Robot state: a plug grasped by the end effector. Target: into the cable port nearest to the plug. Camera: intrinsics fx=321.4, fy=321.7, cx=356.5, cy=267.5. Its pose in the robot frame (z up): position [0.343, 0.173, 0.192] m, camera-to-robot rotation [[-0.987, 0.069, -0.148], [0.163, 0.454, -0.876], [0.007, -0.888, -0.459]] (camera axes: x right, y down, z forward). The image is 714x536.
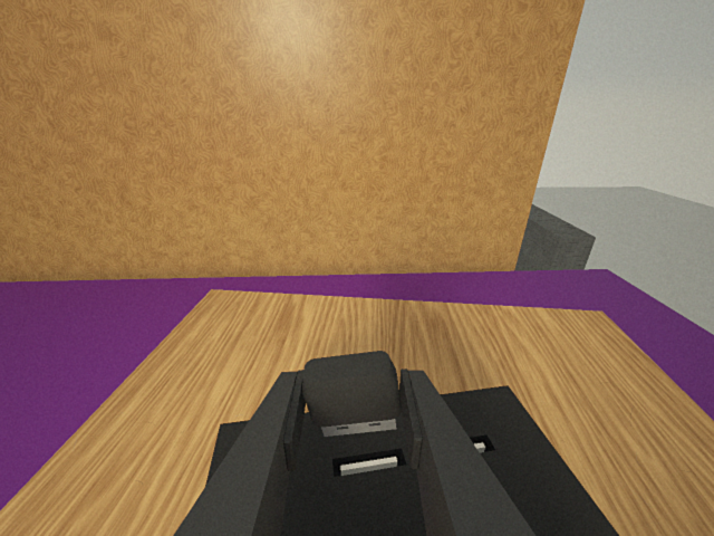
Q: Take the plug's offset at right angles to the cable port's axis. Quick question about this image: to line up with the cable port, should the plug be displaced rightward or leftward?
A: It should be displaced rightward.
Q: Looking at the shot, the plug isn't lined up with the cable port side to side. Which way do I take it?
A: Right
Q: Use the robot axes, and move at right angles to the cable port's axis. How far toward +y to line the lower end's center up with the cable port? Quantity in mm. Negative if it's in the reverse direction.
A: 6
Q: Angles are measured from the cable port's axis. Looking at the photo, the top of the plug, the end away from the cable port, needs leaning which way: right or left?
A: right
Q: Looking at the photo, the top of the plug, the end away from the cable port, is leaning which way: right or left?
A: left
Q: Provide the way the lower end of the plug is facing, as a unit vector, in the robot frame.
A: [-0.16, -0.03, -0.99]
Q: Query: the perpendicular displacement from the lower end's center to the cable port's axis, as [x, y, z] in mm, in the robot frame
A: [-2.1, 5.7, 0.0]
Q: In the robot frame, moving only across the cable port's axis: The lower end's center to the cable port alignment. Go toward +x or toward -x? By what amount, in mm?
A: -x, 2 mm
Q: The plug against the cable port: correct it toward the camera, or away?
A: toward the camera
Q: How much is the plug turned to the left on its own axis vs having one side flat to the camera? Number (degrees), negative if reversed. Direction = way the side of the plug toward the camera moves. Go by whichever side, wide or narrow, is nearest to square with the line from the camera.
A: 10
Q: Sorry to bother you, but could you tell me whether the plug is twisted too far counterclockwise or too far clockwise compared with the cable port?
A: Clockwise
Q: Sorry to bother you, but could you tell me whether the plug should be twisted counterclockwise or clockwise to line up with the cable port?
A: Counterclockwise
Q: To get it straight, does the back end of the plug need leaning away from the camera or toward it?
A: Away from the camera
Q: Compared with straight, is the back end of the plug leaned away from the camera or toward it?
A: Toward the camera
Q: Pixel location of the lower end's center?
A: (360, 425)
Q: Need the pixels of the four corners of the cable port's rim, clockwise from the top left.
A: (332, 459), (401, 448), (406, 464), (333, 476)
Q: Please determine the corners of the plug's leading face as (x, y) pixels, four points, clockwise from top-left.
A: (325, 421), (394, 414), (396, 429), (324, 437)
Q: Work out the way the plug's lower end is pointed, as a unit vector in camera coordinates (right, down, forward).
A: [0.14, 0.85, 0.50]
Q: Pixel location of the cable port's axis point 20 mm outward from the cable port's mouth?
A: (370, 419)
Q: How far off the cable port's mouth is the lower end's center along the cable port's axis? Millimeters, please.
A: 10 mm
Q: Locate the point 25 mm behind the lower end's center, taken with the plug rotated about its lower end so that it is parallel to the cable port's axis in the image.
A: (361, 366)
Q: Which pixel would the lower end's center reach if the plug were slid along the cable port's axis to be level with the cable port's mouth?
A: (359, 446)
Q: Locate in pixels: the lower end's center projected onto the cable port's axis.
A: (370, 441)
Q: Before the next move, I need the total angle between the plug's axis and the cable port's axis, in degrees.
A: 9 deg
